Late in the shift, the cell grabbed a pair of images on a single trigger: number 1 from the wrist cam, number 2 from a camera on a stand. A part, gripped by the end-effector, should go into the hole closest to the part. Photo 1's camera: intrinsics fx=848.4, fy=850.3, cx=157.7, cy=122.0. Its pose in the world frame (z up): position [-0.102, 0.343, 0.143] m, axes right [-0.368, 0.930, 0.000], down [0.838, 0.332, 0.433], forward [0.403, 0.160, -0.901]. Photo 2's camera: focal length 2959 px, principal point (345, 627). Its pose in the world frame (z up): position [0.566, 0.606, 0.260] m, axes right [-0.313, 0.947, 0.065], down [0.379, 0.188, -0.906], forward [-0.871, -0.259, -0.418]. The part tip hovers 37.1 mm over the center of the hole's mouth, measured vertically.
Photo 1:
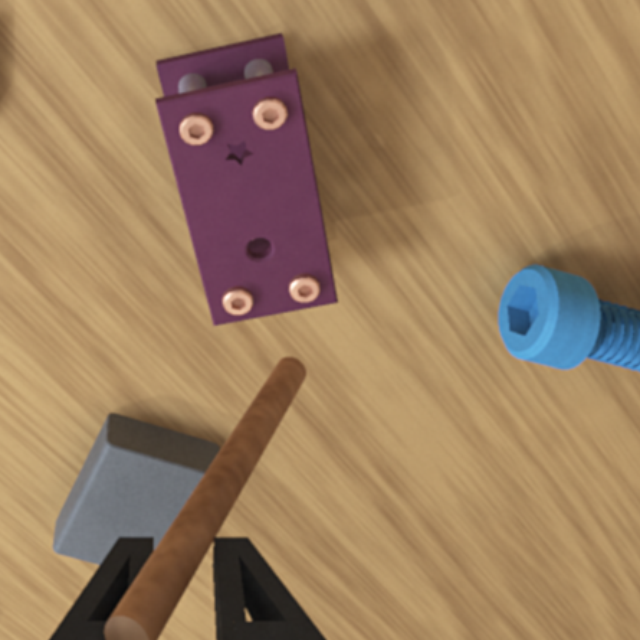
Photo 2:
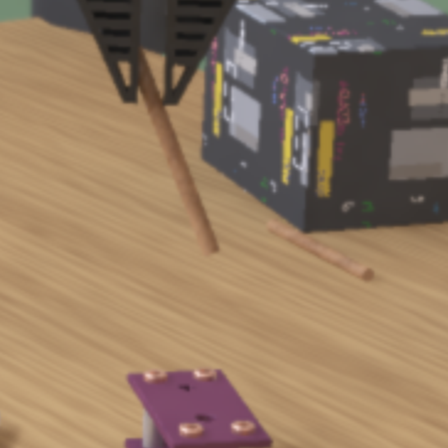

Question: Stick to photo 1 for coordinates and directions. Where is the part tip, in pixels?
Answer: (291, 371)
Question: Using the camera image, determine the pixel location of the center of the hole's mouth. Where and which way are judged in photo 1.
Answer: (260, 249)
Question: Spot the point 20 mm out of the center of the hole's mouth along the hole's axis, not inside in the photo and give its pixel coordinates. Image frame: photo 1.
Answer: (274, 323)
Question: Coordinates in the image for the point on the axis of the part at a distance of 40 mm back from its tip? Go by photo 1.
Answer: (175, 560)
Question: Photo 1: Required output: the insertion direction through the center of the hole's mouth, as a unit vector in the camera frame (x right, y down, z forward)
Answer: [0.00, -0.43, 0.90]
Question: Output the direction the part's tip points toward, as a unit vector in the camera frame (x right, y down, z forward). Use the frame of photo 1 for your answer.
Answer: [0.40, -0.16, 0.90]
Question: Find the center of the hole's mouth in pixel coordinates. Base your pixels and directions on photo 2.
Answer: (206, 417)
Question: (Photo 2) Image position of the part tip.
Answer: (212, 253)
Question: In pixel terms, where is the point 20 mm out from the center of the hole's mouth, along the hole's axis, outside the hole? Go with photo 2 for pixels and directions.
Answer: (210, 334)
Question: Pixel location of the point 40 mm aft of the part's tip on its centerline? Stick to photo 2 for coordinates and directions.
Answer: (147, 84)
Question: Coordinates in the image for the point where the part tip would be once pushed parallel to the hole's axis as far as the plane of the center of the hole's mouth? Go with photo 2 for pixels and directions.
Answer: (204, 408)
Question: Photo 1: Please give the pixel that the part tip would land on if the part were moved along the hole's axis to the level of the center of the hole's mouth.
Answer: (260, 219)
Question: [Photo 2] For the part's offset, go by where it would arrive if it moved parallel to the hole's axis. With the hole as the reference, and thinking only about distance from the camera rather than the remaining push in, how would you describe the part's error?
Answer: Further from the camera than the target
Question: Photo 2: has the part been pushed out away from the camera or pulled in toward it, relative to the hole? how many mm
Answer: pushed out away from the camera, 6.1 mm
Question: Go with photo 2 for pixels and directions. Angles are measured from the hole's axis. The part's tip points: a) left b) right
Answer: b
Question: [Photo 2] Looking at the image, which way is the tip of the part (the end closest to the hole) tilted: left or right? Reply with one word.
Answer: right
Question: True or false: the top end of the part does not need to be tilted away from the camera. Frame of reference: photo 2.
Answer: True
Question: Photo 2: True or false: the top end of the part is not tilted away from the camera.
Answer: False
